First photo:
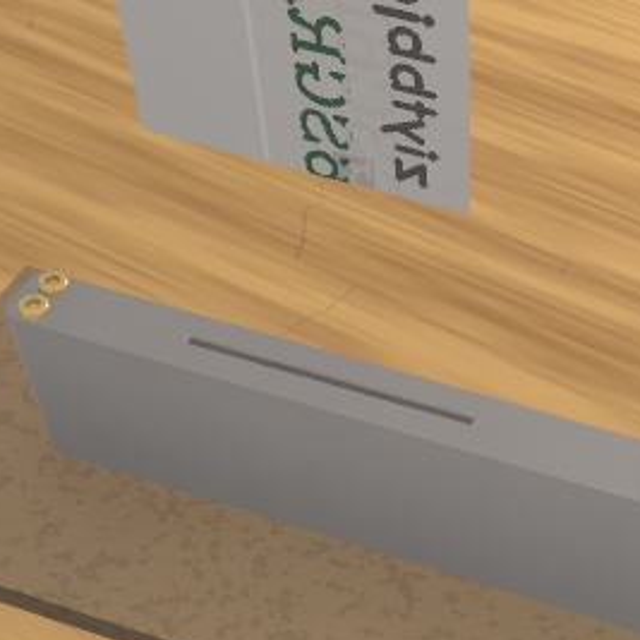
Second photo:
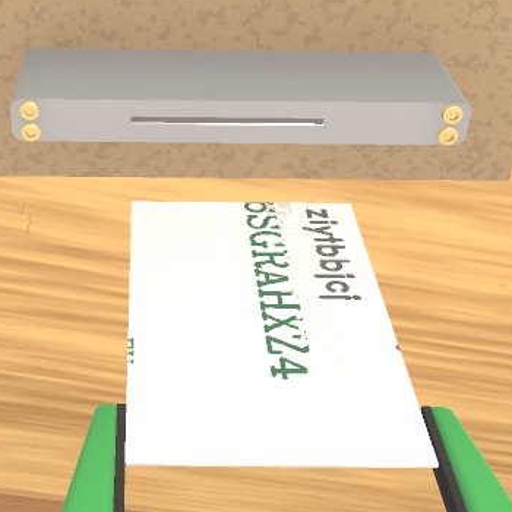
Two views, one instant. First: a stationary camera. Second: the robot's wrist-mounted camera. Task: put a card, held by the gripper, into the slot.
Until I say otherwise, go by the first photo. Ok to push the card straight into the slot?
Yes. It's lined up and straight, so push it straight in.
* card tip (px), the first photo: (303, 170)
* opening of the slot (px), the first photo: (327, 378)
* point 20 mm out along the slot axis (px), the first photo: (317, 293)
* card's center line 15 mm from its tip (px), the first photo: (293, 85)
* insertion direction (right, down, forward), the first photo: [-0.03, 0.61, 0.80]
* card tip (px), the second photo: (240, 203)
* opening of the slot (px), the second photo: (227, 121)
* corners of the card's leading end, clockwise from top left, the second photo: (137, 200), (344, 202), (344, 206), (137, 204)
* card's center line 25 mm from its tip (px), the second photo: (249, 261)
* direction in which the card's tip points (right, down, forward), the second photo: [0.00, -0.59, 0.81]
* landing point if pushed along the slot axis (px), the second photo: (227, 121)
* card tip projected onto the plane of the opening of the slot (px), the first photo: (327, 378)
